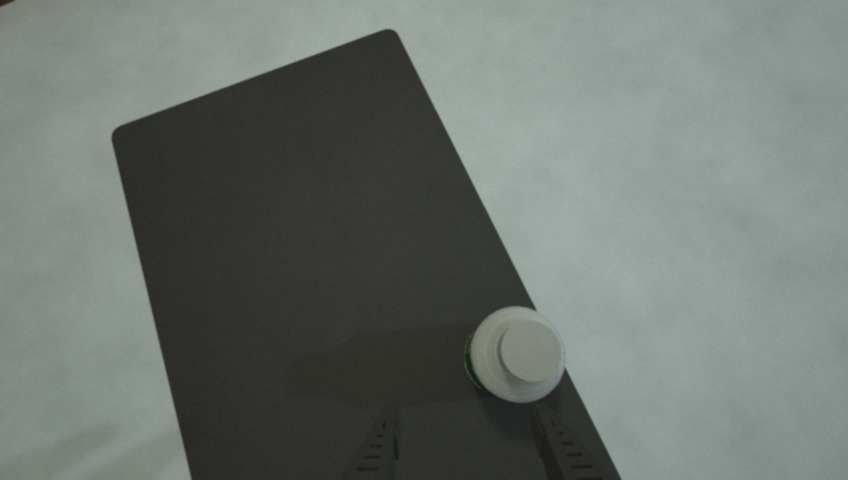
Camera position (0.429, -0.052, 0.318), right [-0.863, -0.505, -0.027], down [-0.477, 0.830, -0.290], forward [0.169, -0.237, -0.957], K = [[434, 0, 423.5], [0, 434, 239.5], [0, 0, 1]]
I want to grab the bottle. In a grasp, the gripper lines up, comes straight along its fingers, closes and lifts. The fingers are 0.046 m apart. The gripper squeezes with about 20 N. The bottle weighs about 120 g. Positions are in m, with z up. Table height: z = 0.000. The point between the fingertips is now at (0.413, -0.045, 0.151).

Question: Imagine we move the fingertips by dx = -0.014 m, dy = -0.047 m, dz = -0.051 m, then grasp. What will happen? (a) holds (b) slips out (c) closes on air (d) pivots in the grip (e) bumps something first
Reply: a

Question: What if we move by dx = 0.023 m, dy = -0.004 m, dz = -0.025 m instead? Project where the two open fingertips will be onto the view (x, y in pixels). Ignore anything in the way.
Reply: (364, 371) and (473, 369)

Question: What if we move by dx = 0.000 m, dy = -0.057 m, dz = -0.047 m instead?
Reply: (468, 298) and (562, 296)

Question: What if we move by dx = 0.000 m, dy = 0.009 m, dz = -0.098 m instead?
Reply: (406, 413) and (487, 412)

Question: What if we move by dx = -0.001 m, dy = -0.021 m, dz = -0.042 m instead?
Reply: (433, 365) and (533, 363)

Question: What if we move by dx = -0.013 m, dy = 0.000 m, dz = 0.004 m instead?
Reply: (431, 436) and (565, 434)

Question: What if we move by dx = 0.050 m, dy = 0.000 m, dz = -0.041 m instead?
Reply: (316, 348) and (414, 347)

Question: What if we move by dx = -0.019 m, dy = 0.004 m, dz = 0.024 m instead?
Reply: (443, 470) and (600, 468)
